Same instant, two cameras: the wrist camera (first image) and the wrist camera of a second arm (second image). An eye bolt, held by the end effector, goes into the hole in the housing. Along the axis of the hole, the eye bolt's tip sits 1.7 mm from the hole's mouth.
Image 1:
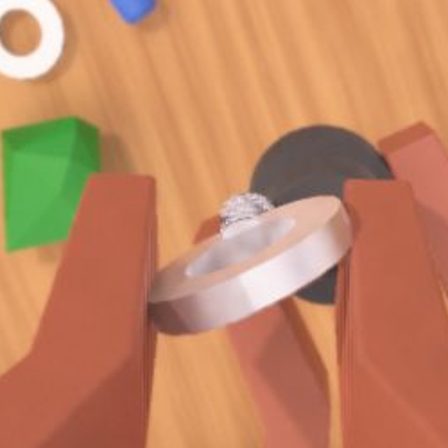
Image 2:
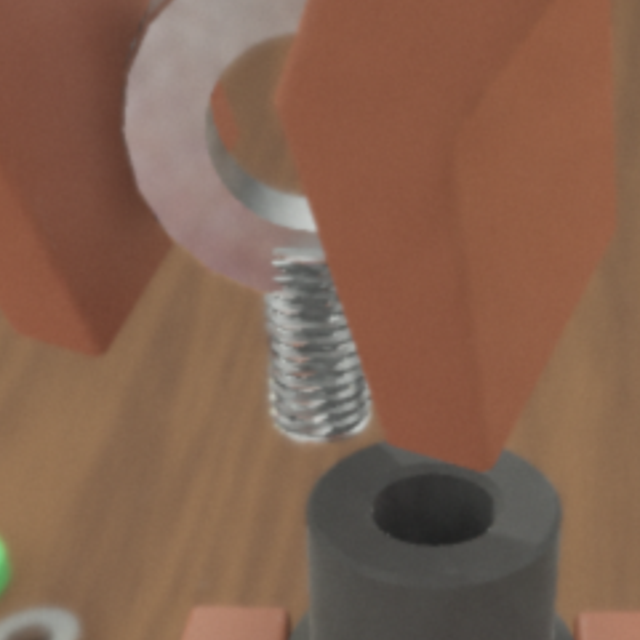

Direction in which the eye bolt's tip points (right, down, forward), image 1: [-0.01, -0.24, 0.97]
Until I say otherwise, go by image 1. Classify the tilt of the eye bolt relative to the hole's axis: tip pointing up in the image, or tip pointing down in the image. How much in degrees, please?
0 degrees
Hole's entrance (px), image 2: [433, 503]
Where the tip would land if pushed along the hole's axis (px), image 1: [249, 215]
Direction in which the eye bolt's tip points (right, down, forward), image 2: [0.00, 0.74, 0.67]
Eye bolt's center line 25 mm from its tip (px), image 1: [247, 283]
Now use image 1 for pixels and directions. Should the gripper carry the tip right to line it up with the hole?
Yes
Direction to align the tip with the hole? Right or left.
Right
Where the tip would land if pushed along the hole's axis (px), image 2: [321, 441]
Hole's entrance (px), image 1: [331, 239]
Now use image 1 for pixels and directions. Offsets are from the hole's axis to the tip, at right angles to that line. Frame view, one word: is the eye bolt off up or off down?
up
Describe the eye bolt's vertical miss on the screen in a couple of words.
Too far up
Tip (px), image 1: [249, 219]
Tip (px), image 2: [321, 417]
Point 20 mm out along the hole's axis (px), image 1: [343, 291]
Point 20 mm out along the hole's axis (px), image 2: [438, 178]
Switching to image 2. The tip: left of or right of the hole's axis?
Left
